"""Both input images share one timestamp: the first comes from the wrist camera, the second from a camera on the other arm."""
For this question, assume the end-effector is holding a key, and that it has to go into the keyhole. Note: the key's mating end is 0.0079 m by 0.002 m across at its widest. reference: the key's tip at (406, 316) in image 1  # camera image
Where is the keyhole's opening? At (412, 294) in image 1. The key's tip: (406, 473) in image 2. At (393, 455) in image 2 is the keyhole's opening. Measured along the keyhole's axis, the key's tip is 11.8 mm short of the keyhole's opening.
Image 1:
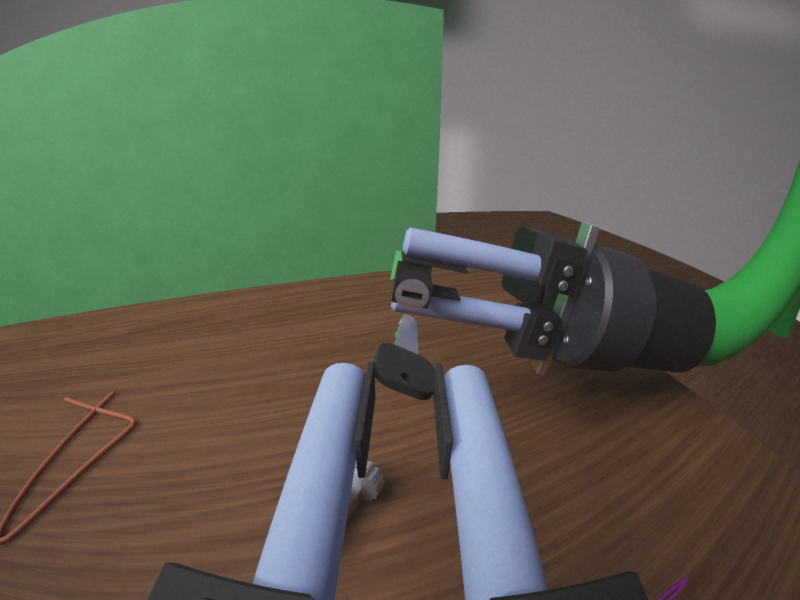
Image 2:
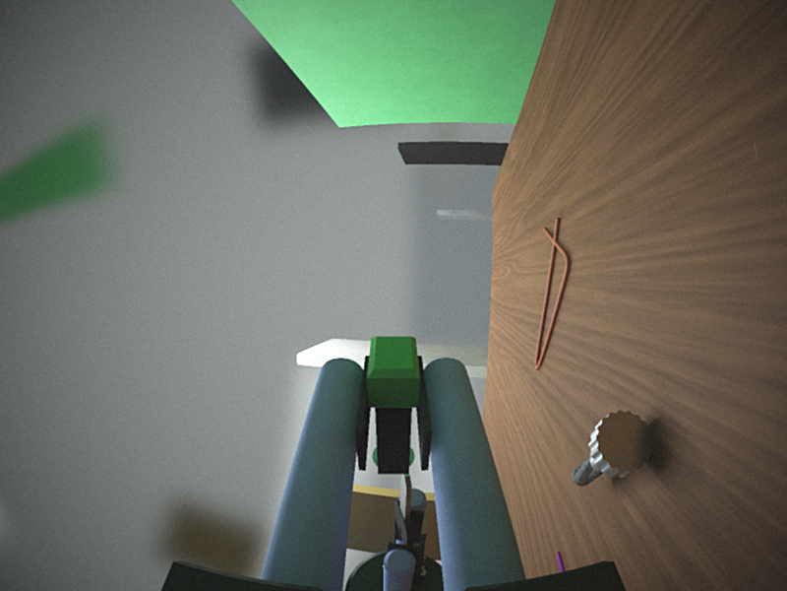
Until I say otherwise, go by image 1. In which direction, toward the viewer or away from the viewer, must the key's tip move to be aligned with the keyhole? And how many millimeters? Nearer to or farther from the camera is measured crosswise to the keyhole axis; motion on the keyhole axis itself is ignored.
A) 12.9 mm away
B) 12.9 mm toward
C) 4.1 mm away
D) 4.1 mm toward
D
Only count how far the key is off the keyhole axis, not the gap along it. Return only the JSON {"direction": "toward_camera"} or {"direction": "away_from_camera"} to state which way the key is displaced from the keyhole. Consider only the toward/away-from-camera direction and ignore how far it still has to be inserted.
{"direction": "away_from_camera"}
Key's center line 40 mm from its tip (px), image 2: (404, 526)
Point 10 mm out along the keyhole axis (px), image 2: (393, 473)
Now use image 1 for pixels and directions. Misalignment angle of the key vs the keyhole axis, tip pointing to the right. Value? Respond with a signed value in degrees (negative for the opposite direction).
0
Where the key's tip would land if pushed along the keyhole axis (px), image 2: (407, 452)
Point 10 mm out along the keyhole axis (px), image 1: (412, 304)
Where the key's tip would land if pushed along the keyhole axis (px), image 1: (406, 304)
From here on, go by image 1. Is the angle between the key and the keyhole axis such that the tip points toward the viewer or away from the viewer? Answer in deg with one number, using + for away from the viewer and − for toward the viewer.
0
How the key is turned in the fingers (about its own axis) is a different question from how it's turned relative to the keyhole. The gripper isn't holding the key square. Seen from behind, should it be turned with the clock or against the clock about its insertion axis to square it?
It should be turned against the clock.
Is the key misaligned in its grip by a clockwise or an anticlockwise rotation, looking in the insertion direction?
Clockwise
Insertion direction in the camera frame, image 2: [0.00, -0.91, -0.42]
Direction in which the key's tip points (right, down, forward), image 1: [0.02, -0.38, 0.92]
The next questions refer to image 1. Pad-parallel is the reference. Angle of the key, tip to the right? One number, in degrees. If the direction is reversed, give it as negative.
0
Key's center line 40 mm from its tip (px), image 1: (405, 375)
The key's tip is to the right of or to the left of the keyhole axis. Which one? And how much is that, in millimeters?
Left, 2.2 mm
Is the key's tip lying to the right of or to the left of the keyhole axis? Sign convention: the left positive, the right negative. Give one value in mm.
2.2
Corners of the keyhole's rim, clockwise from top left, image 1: (402, 290), (422, 294), (421, 299), (401, 295)
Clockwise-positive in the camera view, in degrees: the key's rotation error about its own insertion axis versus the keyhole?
14°
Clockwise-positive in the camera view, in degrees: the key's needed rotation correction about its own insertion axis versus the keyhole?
-14°
